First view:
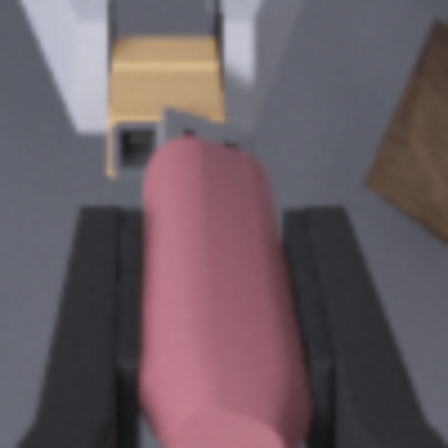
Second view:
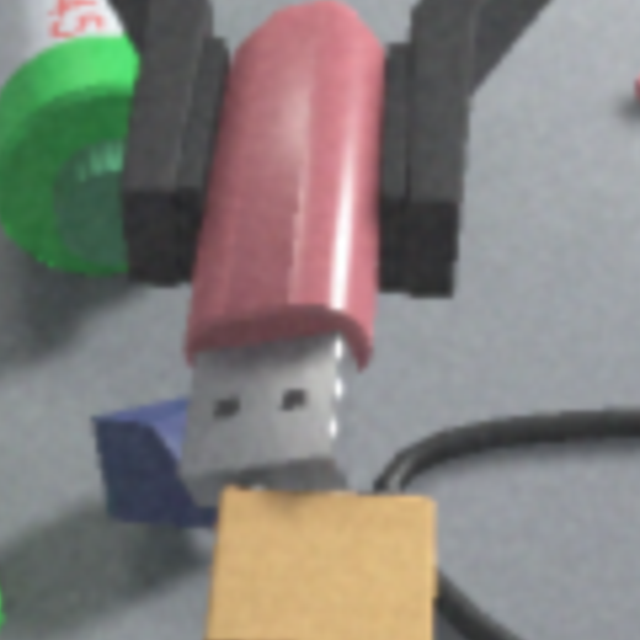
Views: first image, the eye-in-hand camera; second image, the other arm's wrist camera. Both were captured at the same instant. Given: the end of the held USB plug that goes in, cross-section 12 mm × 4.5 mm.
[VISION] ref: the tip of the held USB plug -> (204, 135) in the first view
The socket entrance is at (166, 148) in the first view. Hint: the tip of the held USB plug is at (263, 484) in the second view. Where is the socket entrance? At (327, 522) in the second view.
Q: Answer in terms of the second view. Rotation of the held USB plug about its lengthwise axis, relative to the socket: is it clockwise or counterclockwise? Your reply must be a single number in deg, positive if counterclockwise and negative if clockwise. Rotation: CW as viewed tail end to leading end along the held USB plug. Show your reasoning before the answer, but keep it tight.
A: Across its leading end, its midline runs from (187, 493) to (342, 474)
Matched to the socket, that would run from (182, 480) to (345, 488)
So it's rolled about 17° clockwise
Final answer: -17
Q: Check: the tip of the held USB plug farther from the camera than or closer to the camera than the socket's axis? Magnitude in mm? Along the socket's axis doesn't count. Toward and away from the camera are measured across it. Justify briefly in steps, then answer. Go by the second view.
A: The second view: leading end at (263, 484), socket at (327, 522)
The first view: leading end at (204, 135), socket at (166, 148)
Let g be the gap along the axis, d the offset away from the second view's camera, and s the offset to the right in the second view
s ≈ -4.8 mm
In the second view it looks 2.4 mm out along the axis: 0.81 g - 0.59 d - 0.02 s = 2.4
In the first view it looks -1.4 mm out along the axis: 0.49 g + 0.87 d + 0.03 s = -1.4
Solving: g = 1.3 mm, d = -2.2 mm
Final answer: closer, 2.2 mm
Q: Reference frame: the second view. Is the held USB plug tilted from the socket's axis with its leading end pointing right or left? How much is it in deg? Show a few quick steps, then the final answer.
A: Leading end at (263, 484)
50 mm back along its center line: (309, 50)
If it were straight, that would be at (307, 73)
The difference has a component of 0.7 px right
At about 10.37 px/mm, that's 0.7 / 10.37 = 0.1 mm
Its tail end leans asin(0.1 / 50) = 0° that way
Final answer: 0°
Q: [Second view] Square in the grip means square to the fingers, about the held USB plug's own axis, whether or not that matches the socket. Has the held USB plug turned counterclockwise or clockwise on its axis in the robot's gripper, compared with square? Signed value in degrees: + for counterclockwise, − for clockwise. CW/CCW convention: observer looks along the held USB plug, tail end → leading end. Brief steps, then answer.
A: Across its leading end, its midline runs from (187, 493) to (342, 474)
Square in the fingers, that would run from (182, 480) to (345, 488)
So it's rolled about 17° clockwise
Final answer: -17
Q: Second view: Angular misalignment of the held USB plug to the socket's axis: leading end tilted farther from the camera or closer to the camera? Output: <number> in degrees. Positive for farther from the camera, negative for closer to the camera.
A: 3
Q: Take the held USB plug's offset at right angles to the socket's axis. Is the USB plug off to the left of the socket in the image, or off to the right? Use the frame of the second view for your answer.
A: It's off to the left.
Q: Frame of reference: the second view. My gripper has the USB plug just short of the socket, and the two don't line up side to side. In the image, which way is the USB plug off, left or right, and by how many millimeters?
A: Left, 4.8 mm
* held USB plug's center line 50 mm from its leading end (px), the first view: (227, 425)
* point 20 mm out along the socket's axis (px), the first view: (169, 249)
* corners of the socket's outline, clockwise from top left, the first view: (118, 129), (215, 129), (215, 167), (118, 167)
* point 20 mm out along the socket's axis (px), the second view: (339, 326)
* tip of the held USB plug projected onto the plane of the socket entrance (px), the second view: (262, 499)
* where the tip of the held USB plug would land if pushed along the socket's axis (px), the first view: (203, 129)
